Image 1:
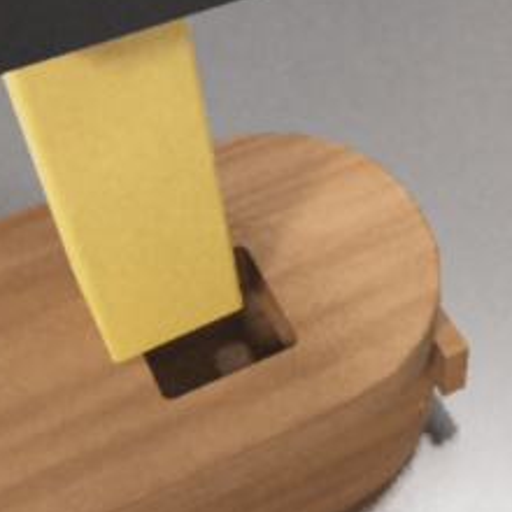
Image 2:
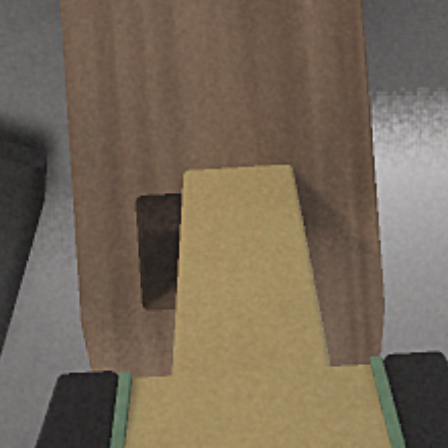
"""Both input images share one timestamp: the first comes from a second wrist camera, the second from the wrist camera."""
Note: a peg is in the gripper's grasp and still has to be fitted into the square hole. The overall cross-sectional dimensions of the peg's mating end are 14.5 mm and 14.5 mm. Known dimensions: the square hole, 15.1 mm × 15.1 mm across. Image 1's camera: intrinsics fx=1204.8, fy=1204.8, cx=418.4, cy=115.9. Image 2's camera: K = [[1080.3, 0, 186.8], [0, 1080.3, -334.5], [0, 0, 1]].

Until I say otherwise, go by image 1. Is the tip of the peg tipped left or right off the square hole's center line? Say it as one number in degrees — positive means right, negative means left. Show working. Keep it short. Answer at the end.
Tip at [156, 285]
30 mm back along its center line: [102, 92]
If it were straight, that would be at [114, 87]
The difference has a component of 12.4 px left
At about 11.37 px/mm, that's 12.4 / 11.37 = 1.1 mm
Its rear end leans asin(1.1 / 30) = 2° that way, so its tip points right
=> 2
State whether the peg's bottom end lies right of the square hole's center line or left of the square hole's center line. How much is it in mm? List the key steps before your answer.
Tip at [156, 285], square hole at [206, 318]
Gap along the axis ≈ 0.4 mm
Pushed straight in, it lands at [156, 287]
Its miss has a component of 43.3 px left
Scale that way ≈ 9.51 px/mm
Offset = 43.3 / 9.51 = 4.6 mm
=> 4.6 mm left
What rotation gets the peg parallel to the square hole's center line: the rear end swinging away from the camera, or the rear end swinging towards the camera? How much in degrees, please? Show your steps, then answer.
If it were straight, the peg would be seen about 38° from end-on
It's seen about 37° from end-on
Its rear end leans 38 - 37 = 1° towards the camera, so its tip points away from the camera
=> 1° away
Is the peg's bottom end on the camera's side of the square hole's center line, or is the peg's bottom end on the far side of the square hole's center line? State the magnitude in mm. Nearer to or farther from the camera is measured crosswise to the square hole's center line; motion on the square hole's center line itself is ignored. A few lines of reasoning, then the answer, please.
Image 1: tip at [156, 285], square hole at [206, 318]
Image 2: tip at [241, 223], square hole at [195, 249]
Let g be the gap along the axis, d the offset away from image 1's camera, and s the offset to the right in image 1
s ≈ -4.6 mm
In image 1 it looks 4.6 mm out along the axis: 0.58 g + 0.81 d + 0.02 s = 4.6
In image 2 it looks 6.0 mm across the axis (right is positive): 0.99 d - 0.14 s = 6.0
Solving: g = 0.5 mm, d = 5.4 mm
=> 5.4 mm to the far side
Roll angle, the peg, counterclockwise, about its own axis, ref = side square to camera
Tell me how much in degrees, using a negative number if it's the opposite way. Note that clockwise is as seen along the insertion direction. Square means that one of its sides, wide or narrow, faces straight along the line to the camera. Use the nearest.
8
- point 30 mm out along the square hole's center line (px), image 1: [173, 123]
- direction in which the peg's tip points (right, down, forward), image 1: [0.00, 0.69, 0.73]
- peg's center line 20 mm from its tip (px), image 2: [247, 304]
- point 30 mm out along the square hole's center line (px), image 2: [193, 398]
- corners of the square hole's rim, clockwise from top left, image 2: [134, 195], [248, 188], [256, 304], [142, 311]
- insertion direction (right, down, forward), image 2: [0.02, 0.02, 1.00]
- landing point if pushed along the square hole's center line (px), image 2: [241, 222]
